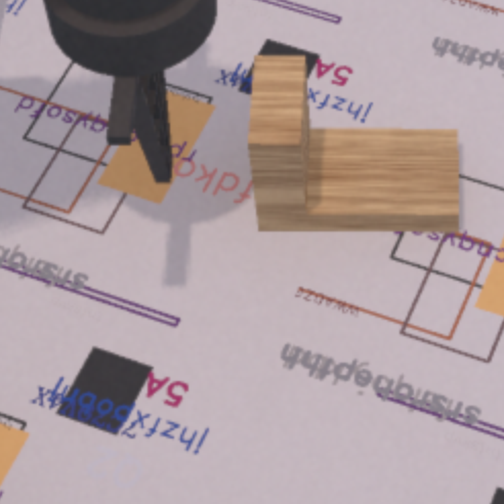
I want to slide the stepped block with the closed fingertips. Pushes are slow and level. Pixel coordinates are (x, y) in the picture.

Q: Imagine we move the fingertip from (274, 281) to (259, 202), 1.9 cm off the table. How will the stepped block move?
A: It slides, and turns clockwise by about 20° (seen from above).
